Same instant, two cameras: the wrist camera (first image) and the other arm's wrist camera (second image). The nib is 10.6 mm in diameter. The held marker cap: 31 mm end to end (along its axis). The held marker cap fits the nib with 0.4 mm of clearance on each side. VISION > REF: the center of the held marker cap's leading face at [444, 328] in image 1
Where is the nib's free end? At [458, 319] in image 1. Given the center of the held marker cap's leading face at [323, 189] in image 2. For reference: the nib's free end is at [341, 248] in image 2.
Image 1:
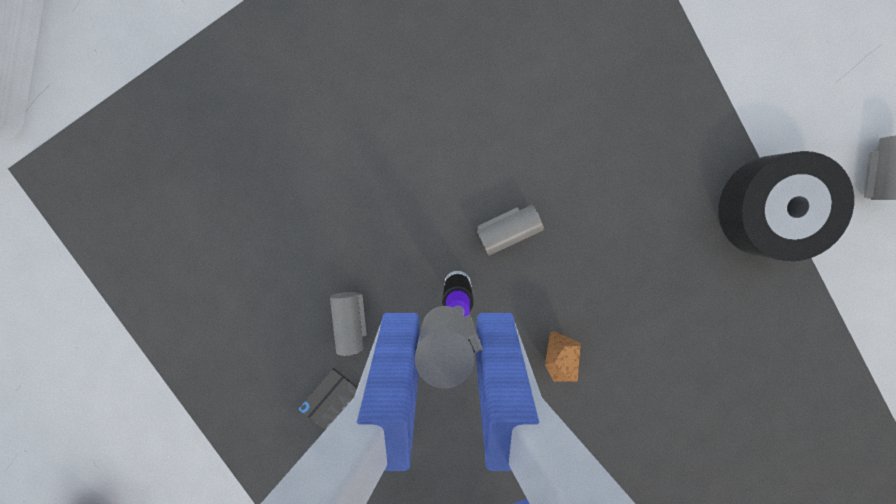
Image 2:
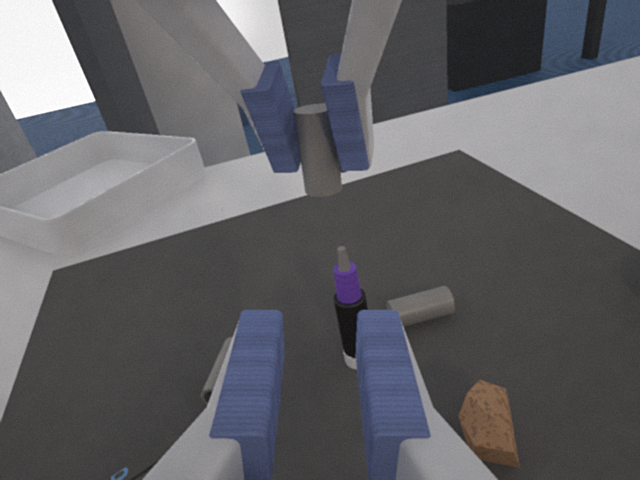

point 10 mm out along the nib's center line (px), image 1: [458, 327]
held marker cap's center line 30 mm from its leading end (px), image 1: [444, 357]
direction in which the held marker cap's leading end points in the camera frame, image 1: [-0.01, -0.05, 1.00]
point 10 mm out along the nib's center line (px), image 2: [337, 227]
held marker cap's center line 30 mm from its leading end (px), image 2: [314, 111]
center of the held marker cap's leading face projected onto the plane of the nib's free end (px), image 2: [332, 242]
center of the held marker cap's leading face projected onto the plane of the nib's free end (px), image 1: [446, 307]
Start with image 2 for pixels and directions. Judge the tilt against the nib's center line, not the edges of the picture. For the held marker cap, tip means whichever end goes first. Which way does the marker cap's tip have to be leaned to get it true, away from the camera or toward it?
Away
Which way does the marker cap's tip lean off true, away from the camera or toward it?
Toward
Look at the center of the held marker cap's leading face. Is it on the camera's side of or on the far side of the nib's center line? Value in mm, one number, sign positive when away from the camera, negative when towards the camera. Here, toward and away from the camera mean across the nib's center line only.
5.7
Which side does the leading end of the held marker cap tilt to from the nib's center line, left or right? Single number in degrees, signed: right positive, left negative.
-3.1
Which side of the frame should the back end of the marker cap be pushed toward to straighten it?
Left
